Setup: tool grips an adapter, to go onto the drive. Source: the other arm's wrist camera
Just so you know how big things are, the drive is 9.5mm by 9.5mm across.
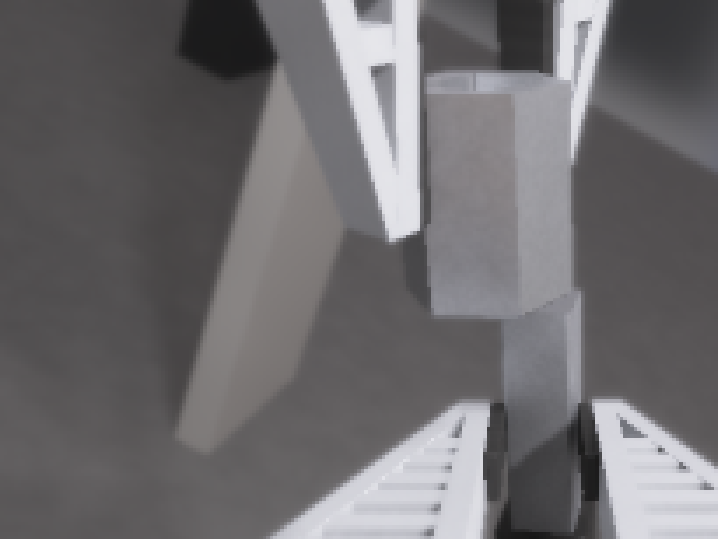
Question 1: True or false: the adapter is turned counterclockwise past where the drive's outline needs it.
False
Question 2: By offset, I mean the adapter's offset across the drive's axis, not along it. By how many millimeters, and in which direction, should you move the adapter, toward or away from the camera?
14.3 mm away from the camera
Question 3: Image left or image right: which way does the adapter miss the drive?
Image left
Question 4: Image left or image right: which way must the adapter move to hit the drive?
Image right
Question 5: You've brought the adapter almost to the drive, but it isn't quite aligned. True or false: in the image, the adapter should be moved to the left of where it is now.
False
